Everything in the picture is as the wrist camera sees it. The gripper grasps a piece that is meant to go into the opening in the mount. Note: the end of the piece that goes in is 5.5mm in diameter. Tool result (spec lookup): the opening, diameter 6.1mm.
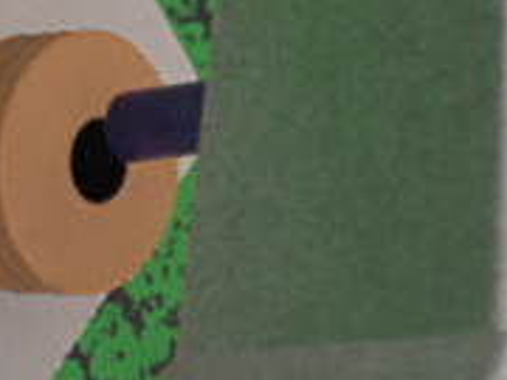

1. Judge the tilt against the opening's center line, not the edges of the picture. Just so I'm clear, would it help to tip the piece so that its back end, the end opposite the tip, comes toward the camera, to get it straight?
Yes

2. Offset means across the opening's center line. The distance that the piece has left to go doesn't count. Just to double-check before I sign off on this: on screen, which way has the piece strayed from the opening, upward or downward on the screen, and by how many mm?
Upward, 2.4 mm

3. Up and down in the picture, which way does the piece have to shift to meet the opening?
Down

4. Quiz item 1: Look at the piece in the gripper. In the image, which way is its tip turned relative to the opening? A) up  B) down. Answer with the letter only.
B

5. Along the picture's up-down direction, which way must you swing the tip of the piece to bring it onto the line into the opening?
Upward

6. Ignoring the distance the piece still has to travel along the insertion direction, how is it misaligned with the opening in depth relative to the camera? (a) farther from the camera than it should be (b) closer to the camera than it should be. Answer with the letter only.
a
